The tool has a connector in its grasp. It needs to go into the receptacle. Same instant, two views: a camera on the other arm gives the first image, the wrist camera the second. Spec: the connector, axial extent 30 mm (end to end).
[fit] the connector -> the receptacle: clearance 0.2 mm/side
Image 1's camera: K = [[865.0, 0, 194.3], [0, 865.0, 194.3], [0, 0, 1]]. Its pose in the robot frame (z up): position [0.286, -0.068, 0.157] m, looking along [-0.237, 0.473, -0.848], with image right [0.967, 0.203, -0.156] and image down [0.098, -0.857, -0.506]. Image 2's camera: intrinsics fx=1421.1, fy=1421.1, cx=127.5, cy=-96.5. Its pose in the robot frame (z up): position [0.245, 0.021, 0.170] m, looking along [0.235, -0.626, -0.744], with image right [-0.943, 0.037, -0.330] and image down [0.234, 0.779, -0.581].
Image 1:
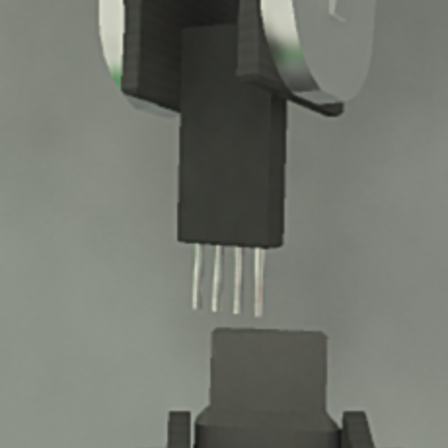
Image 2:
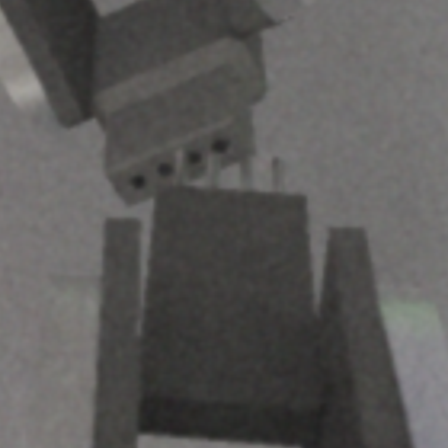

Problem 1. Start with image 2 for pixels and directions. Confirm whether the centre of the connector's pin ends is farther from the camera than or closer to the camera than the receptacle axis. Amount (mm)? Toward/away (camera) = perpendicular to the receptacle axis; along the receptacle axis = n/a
2 mm closer
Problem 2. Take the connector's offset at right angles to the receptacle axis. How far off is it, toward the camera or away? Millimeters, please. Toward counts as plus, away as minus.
+2 mm
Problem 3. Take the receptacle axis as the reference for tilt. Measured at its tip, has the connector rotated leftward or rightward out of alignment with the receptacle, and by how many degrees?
Rightward, 3°
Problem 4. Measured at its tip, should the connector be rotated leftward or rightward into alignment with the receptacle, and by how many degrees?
Leftward, 3°
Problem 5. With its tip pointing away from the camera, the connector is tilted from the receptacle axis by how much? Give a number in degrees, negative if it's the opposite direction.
+6
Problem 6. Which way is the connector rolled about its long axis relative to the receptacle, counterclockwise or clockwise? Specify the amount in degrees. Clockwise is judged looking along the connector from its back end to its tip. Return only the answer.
30° clockwise
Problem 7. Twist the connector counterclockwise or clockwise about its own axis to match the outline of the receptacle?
counterclockwise
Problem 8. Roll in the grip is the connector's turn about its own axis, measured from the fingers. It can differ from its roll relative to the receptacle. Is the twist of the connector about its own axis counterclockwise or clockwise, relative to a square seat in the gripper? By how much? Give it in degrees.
0°
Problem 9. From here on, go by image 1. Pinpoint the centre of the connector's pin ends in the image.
x=227, y=311
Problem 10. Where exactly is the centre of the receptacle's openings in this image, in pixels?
x=269, y=330
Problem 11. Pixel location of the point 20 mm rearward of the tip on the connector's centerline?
x=232, y=124
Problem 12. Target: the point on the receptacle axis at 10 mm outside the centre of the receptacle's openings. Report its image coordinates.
x=271, y=235
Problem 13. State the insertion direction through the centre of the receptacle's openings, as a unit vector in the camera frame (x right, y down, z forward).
[-0.04, 0.99, -0.10]
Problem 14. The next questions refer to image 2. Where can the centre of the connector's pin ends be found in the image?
x=230, y=158
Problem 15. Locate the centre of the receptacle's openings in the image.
x=179, y=165
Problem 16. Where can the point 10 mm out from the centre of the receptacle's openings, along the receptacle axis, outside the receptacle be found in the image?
x=181, y=247
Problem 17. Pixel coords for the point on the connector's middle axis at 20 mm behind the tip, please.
x=228, y=313
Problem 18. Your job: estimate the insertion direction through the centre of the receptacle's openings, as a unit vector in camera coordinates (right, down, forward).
[0.02, -0.45, 0.89]
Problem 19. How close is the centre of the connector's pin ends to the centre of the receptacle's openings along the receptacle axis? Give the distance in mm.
2 mm
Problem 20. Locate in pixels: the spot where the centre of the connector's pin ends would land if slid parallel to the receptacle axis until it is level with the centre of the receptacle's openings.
x=229, y=144
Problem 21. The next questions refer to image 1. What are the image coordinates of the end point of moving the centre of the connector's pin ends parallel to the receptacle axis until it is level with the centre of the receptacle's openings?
x=226, y=328
